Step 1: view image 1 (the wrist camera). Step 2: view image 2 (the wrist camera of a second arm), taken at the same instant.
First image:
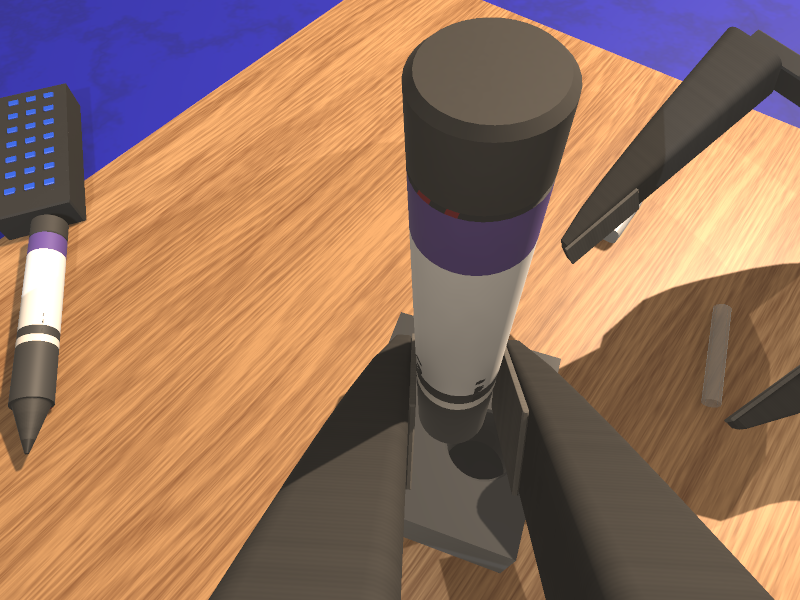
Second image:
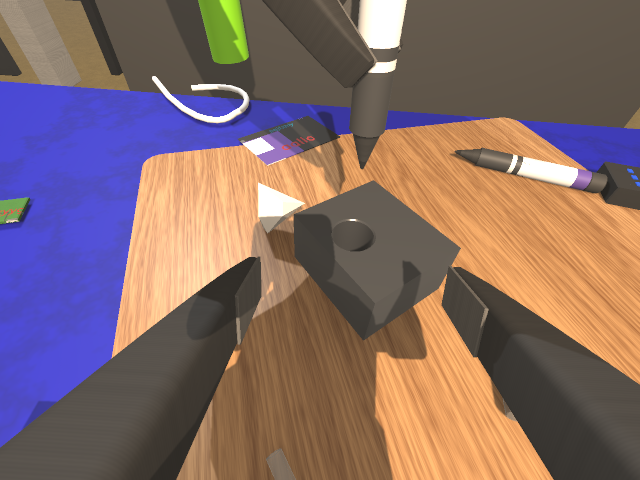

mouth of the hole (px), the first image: x=482, y=443
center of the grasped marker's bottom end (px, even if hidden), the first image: x=448, y=434
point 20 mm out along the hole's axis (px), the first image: x=488, y=423
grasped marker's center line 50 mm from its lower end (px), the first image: x=456, y=366
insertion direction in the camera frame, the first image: [0.03, 0.52, 0.85]
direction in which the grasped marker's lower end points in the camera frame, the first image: [0.05, 0.49, 0.87]
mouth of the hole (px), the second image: x=353, y=234
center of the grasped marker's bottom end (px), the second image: x=361, y=168
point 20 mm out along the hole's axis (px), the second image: x=357, y=207
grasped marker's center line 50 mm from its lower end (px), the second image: x=375, y=58
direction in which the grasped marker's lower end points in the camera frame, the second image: [-0.02, 0.71, 0.71]
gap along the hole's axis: 32.9 mm
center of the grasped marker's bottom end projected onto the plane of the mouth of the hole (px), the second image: x=354, y=216
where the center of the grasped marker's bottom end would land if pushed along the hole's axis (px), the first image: x=444, y=465

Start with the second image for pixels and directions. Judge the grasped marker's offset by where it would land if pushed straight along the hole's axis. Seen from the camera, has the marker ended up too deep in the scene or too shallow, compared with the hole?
Too deep

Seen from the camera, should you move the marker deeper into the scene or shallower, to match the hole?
Shallower

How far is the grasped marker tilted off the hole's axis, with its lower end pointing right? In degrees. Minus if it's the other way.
1.8

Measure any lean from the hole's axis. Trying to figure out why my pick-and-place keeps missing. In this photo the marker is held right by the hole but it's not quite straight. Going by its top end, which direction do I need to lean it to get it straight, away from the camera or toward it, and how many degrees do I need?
Toward the camera, 2.0°

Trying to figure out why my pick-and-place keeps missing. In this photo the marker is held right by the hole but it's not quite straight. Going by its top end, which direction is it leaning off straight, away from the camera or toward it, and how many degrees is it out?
Away from the camera, 2.0°

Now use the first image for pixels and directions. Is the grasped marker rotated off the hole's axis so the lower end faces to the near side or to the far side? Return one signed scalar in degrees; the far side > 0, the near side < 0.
2.7

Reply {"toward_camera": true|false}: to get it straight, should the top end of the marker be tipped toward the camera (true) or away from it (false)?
{"toward_camera": false}
